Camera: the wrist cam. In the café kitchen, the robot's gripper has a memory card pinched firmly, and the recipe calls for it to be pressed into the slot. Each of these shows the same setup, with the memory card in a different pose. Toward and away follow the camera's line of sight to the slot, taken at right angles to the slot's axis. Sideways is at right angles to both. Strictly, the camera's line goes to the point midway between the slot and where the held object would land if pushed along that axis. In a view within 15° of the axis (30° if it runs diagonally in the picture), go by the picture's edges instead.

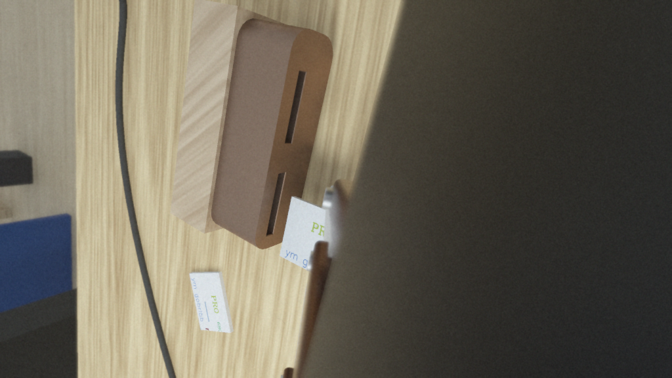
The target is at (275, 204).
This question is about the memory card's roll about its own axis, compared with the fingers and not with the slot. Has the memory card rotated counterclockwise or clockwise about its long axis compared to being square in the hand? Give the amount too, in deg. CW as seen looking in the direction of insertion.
5 deg clockwise

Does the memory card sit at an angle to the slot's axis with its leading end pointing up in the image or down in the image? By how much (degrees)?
2 deg down

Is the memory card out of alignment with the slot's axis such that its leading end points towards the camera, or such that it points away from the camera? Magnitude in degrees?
5 deg away

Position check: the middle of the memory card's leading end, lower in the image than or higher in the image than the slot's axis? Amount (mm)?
5.3 mm lower

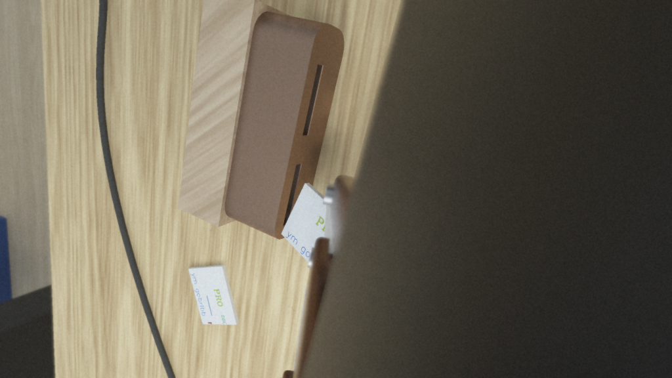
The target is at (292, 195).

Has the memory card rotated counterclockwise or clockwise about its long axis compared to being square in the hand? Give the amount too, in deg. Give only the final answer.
2 deg clockwise

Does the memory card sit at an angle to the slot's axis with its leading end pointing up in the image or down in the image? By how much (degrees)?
18 deg up

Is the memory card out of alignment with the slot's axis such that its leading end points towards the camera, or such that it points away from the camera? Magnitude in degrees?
9 deg away

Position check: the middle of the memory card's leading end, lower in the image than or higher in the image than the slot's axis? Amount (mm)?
4.4 mm lower

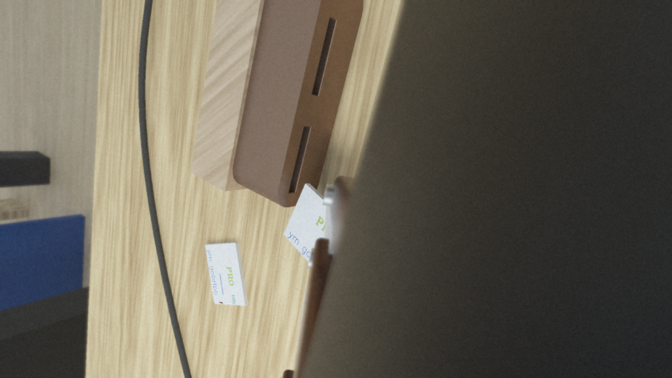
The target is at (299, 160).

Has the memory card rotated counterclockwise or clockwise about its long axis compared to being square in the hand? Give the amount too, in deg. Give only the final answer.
1 deg clockwise

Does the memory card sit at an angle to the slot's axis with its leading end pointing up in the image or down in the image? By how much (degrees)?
15 deg up

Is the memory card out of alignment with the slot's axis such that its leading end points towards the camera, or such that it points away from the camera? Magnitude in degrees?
4 deg away

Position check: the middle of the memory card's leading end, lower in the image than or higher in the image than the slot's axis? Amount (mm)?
17.3 mm lower

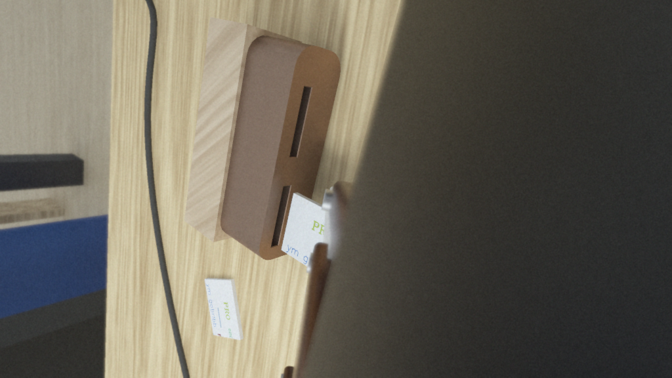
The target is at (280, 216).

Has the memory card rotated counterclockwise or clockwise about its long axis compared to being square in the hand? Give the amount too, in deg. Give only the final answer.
0 deg

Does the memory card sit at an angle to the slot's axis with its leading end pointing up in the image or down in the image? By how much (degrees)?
0 deg

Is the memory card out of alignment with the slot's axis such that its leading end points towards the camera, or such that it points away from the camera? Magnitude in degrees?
0 deg

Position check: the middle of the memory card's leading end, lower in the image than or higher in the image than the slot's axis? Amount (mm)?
0.0 mm
